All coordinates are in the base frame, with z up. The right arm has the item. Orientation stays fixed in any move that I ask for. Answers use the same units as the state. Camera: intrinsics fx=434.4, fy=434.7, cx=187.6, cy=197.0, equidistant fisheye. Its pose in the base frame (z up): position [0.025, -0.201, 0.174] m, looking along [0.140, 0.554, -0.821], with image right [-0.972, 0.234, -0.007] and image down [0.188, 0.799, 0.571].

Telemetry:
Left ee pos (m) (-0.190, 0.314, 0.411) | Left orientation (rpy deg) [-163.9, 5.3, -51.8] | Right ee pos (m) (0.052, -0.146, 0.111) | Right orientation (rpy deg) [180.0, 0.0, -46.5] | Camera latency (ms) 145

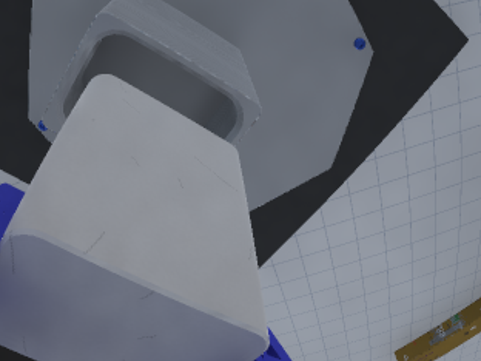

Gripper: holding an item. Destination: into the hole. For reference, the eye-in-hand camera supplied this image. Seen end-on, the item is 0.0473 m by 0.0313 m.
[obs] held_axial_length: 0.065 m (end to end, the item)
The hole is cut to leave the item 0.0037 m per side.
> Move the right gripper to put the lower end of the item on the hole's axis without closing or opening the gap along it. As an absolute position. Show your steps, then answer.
Now at (0.052, -0.146, 0.111)
Move by (0.001, 0.000, 0.000)
x: 0.052 + 0.001 = 0.053
y: -0.146 + 0.000 = -0.146
z: 0.111 + 0.000 = 0.111
Answer: (0.053, -0.146, 0.111)
